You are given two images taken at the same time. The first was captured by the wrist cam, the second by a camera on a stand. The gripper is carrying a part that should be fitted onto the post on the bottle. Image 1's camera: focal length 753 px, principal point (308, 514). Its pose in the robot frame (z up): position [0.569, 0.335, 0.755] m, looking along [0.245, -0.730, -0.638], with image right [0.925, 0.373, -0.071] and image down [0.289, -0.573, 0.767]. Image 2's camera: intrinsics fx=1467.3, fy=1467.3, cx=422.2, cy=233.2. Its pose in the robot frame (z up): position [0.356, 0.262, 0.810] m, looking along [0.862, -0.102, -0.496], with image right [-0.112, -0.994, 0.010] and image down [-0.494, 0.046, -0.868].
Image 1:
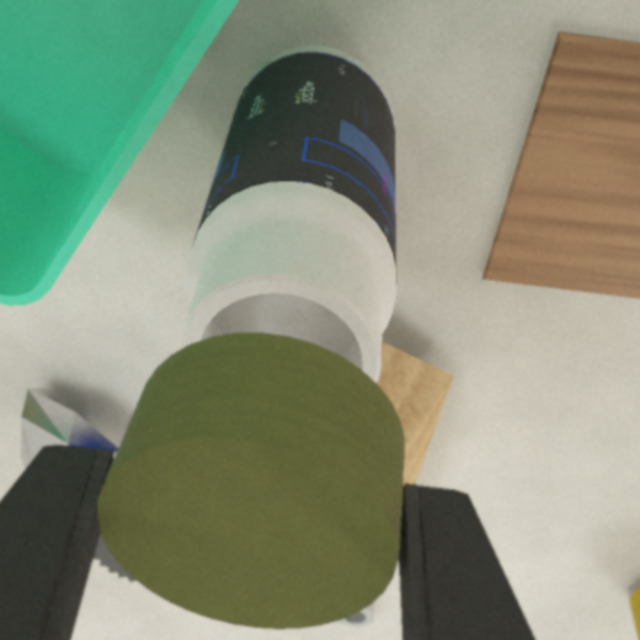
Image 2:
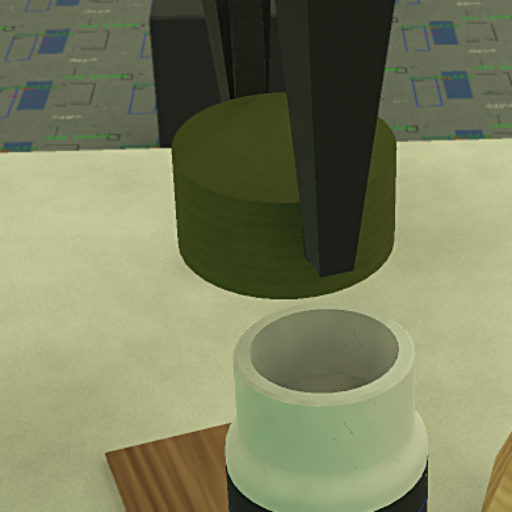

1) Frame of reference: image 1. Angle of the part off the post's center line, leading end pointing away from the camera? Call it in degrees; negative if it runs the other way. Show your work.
If it were straight, the part would be seen about 45° from end-on
It's seen about 45° from end-on
Its rear end leans 45 - 45 = 0°
=> 0

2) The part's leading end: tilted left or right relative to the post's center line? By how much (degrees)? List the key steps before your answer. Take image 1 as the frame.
Leading end at (270, 442)
10 mm back along its center line: (259, 493)
If it were straight, that would be at (263, 494)
The difference has a component of 4.2 px left
At about 7.32 px/mm, that's 4.2 / 7.32 = 0.6 mm
Its rear end leans asin(0.6 / 10) = 3° that way, so its leading end points right
=> Right, 3°

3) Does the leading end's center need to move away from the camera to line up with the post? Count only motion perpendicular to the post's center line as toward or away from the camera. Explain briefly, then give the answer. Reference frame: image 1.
Image 1: leading end at (270, 442), post at (280, 364)
Image 2: leading end at (286, 238), post at (324, 349)
Let g be the gap along the axis, d the offset away from image 1's camera, and s the offset to the right in image 1
s ≈ 0.2 mm
In image 1 it looks 11.3 mm out along the axis: 0.63 g + 0.77 d = 11.3
In image 2 it looks -6.2 mm across the axis (right is positive): 0.96 d - 0.28 s = -6.2
Solving: g = 25.8 mm, d = -6.4 mm
=> Yes
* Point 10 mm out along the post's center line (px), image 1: (274, 403)
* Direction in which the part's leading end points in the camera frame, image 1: [0.13, -0.76, 0.64]
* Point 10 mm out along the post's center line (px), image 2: (323, 305)
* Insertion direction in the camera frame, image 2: [-0.01, 0.87, 0.50]
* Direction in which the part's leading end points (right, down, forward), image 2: [-0.03, 0.84, 0.54]
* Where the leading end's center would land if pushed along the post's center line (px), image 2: (291, 354)
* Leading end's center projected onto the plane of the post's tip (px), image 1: (286, 334)
